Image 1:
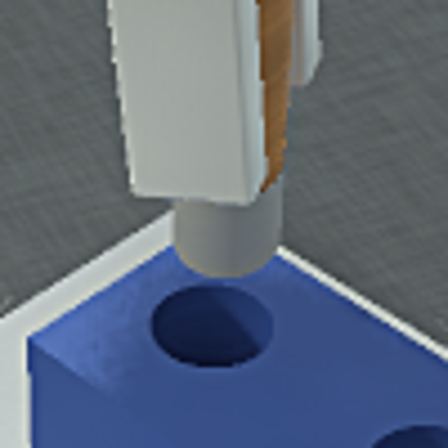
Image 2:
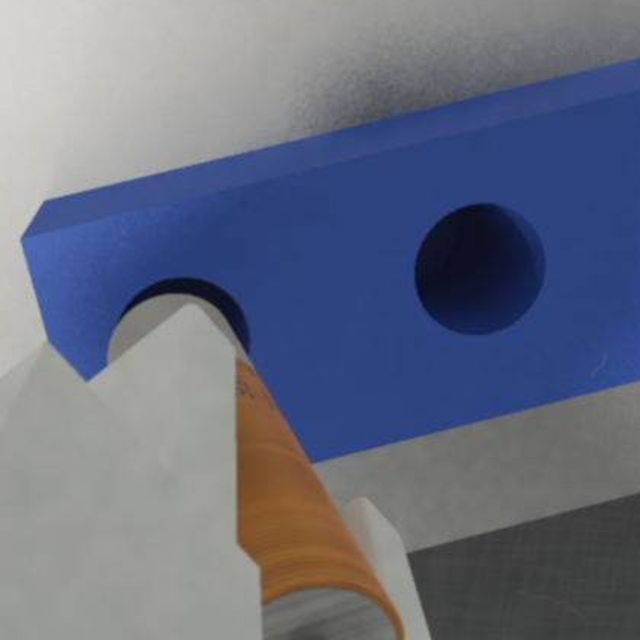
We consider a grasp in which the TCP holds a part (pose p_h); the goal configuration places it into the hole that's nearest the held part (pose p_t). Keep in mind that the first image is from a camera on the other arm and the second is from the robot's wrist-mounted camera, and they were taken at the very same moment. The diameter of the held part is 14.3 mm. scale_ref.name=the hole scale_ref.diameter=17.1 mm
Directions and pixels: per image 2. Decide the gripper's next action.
Tilt the part's back end 6 degrees to the left and 10 degrees nearer to the camera, pivoting on its tip. Shift the part 1.5 mm to the right and 3.0 mm further from the camera. Then guide it straight in.
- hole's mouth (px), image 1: (211, 325)
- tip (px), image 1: (226, 237)
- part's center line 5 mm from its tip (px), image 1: (226, 212)
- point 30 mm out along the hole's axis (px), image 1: (226, 141)
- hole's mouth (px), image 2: (182, 344)
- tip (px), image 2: (170, 351)
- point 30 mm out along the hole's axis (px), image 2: (200, 428)
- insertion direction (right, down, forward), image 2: [-0.09, -0.20, 0.98]
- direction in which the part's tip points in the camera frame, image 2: [-0.22, -0.35, 0.91]
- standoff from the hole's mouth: 12.7 mm
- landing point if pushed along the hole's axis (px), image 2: (166, 323)
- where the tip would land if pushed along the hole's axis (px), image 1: (220, 310)
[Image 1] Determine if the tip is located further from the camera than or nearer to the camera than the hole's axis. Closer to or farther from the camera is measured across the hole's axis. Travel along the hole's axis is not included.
further
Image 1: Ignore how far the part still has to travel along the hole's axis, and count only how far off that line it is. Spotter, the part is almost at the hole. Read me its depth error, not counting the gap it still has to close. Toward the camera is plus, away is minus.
-3.2 mm
